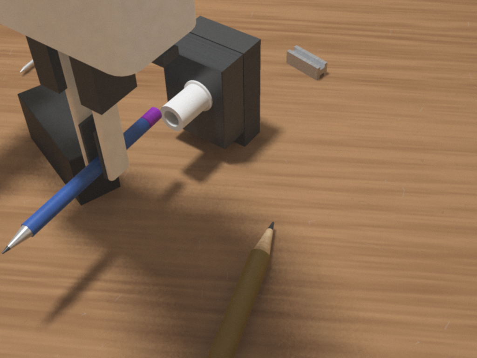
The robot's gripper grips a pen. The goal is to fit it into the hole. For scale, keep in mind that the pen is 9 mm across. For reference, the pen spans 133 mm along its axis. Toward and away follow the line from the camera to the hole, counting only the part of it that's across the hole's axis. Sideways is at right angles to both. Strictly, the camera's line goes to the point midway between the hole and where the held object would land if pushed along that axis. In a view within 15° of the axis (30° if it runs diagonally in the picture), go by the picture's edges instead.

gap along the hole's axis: 7.5 mm
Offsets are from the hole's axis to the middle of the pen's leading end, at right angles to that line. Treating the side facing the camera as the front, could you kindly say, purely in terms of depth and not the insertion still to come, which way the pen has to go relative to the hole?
Toward the back
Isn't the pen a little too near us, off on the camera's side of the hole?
Yes
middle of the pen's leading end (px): (157, 112)
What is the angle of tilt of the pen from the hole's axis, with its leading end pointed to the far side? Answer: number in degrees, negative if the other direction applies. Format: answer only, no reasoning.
1.6
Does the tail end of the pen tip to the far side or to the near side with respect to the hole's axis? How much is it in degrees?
1.6 degrees to the near side
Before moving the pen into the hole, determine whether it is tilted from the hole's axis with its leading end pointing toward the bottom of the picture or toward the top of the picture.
up
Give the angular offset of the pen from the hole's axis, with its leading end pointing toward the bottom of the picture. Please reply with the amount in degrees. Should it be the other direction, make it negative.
-2.2
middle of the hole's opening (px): (171, 118)
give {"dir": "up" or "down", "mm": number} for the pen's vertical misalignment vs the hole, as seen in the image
{"dir": "up", "mm": 9.0}
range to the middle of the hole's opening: 44.5 cm
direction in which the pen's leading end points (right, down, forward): [0.54, -0.61, 0.58]
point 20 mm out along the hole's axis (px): (151, 135)
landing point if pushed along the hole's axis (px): (164, 105)
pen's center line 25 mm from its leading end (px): (132, 134)
